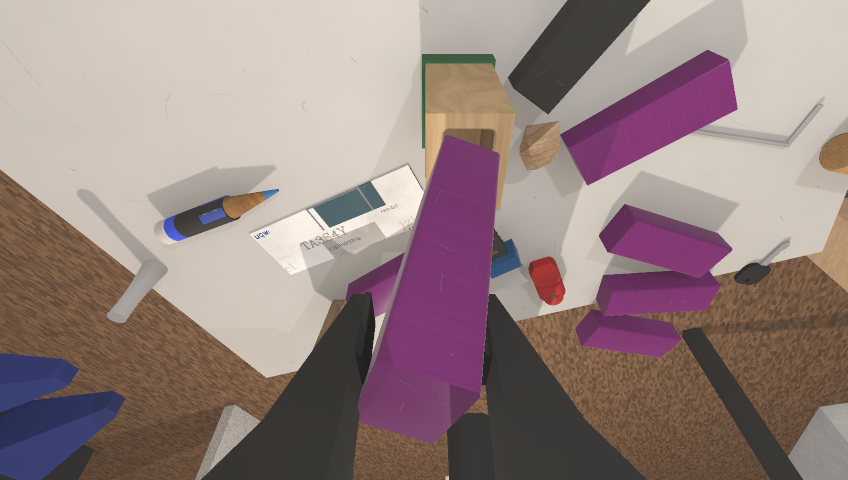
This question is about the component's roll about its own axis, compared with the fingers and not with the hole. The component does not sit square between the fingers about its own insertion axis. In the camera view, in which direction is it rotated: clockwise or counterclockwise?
Clockwise
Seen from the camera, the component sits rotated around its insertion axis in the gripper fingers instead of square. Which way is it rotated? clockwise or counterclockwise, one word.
clockwise
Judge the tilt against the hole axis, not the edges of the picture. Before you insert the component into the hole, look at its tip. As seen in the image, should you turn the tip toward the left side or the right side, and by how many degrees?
The left side, 11.1 degrees
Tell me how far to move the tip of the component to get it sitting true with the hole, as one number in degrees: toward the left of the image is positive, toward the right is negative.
11.1°
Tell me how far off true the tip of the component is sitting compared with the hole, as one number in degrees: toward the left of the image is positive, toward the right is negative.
-11.1°
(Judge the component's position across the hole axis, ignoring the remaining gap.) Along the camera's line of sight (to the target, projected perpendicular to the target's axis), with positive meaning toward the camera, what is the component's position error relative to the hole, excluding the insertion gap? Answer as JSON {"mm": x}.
{"mm": 9.3}
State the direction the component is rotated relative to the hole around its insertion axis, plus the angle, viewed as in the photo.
clockwise, 16.1°
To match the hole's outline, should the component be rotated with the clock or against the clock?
against
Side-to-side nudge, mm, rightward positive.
4.2 mm
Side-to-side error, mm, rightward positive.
-4.2 mm
